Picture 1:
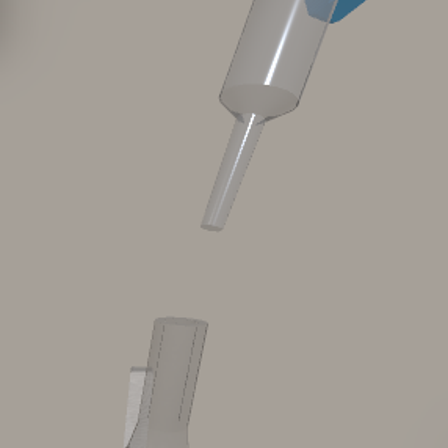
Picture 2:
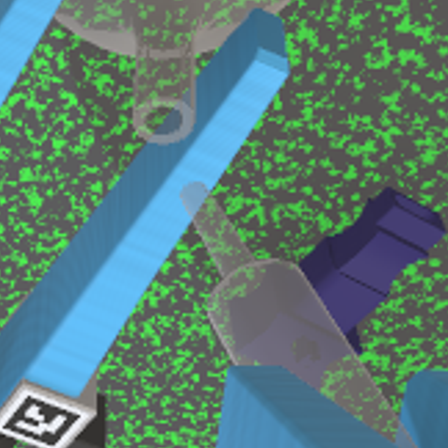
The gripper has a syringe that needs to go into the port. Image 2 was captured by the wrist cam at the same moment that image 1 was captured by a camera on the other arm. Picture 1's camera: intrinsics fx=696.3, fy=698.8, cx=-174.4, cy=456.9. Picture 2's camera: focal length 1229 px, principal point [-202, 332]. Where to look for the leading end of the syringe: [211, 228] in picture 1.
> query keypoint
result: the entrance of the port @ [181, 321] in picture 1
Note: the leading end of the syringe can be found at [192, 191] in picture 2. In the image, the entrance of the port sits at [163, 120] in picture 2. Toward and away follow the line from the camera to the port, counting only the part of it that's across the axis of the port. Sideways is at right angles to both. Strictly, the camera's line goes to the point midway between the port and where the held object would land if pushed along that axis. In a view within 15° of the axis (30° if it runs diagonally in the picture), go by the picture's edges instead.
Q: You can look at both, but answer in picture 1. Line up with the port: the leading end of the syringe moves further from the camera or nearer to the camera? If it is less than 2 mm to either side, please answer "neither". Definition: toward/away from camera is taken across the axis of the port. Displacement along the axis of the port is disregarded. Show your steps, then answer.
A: Picture 1: tip at [211, 228], port at [181, 321]
Picture 2: tip at [192, 191], port at [163, 120]
Let g be the gap along the axis, d the offset away from picture 1's camera, and s the offset to the right in picture 1
s ≈ 2.0 mm
In picture 1 it looks 16.0 mm out along the axis: 0.99 g + 0.16 d = 16.0
In picture 2 it looks 4.0 mm across the axis (right is positive): 0.84 d + 0.55 s = 4.0
Solving: g = 15.6 mm, d = 3.5 mm
Answer: nearer
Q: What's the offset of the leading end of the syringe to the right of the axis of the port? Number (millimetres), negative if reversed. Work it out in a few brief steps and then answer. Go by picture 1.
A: Tip at [211, 228], port at [181, 321]
Gap along the axis ≈ 15.6 mm
Pushed straight in, it lands at [194, 319]
Its miss has a component of 12.3 px to the right
Scale that way ≈ 6.2 px/mm
Offset = 12.3 / 6.2 = 2.0 mm
Answer: +2.0
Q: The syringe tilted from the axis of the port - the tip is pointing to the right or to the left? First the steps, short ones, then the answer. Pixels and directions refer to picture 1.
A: Tip at [211, 228]
30 mm back along its center line: [277, 47]
If it were straight, that would be at [249, 27]
The difference has a component of 34.1 px to the right
At about 7.18 px/mm, that's 34.1 / 7.18 = 4.7 mm
Its tail end leans asin(4.7 / 30) = 9° that way, so its tip points to the left
Answer: left
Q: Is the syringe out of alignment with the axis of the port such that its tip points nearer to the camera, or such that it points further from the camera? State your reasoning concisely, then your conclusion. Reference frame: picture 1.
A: If it were straight, the syringe would be seen about 87° from end-on
It's seen about 105° from end-on
Its tail end leans 105 - 87 = 18° further from the camera, so its tip points nearer to the camera
Answer: nearer
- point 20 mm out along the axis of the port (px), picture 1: [203, 201]
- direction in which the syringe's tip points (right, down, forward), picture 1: [-0.28, 0.95, 0.16]
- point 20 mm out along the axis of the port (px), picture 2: [161, 215]
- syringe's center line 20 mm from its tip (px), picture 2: [251, 288]
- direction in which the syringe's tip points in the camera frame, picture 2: [-0.13, -0.69, 0.72]
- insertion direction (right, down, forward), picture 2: [0.20, -0.75, 0.63]
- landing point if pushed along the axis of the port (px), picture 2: [192, 118]
